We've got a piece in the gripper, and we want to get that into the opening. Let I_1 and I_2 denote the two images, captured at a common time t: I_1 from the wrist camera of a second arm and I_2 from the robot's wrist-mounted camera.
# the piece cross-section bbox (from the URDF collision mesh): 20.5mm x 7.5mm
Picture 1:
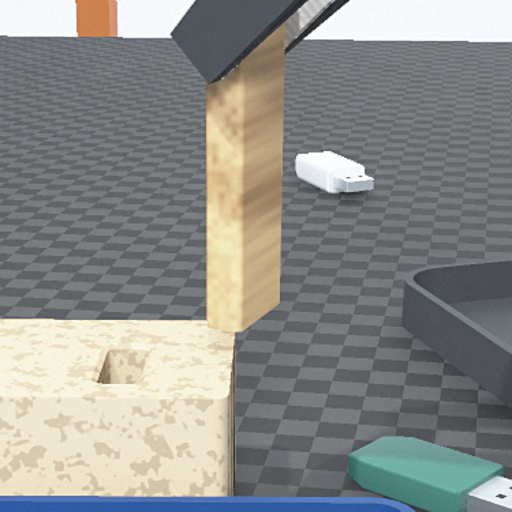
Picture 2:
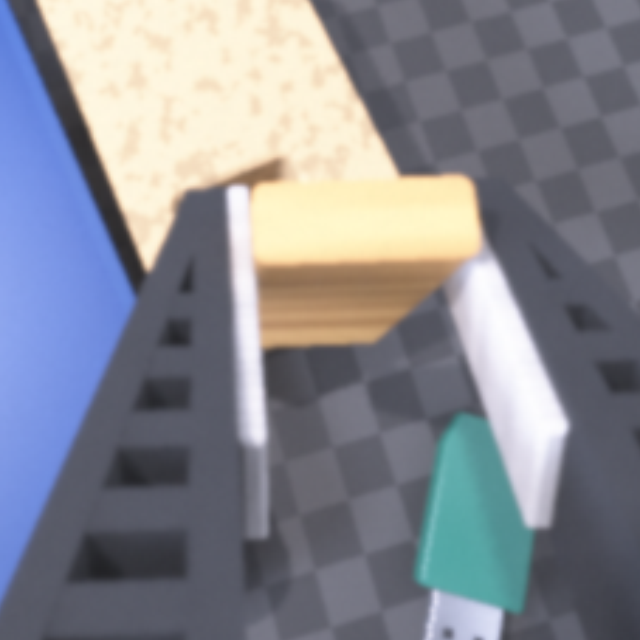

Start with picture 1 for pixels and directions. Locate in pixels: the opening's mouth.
[122, 362]
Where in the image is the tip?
[244, 314]
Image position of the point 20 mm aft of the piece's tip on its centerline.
[245, 213]
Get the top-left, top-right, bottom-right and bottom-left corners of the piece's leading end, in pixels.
[205, 327], [247, 297], [281, 301], [241, 332]
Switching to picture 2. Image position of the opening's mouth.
[240, 197]
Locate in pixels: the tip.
[311, 319]
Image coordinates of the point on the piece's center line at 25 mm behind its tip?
[325, 293]
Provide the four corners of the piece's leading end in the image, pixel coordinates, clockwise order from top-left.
[243, 297], [375, 292], [379, 342], [245, 347]
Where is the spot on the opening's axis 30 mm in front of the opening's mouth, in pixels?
[241, 145]
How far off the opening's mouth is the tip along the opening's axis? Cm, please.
1.0 cm
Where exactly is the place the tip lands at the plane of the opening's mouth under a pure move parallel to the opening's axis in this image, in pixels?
[306, 327]
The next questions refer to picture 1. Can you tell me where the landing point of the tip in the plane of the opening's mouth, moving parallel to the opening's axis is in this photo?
[243, 361]
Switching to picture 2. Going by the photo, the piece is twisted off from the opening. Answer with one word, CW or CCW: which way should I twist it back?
CCW
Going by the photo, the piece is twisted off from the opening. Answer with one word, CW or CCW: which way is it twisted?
CW
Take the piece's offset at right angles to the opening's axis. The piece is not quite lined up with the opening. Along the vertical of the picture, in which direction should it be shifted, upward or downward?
Upward
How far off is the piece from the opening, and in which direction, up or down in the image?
22 mm down
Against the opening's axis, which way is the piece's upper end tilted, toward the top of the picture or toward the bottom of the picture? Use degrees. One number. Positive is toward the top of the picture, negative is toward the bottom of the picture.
0.0
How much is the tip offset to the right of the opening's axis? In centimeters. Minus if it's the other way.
1.1
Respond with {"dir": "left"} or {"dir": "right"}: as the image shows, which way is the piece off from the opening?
{"dir": "right"}
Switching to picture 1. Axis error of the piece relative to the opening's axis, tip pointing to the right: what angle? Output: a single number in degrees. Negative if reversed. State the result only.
0.0
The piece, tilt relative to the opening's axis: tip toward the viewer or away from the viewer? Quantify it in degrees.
0.0°
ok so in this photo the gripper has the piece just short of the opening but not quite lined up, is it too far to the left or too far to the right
too far to the right
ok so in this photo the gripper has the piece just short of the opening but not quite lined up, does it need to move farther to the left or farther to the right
farther to the left
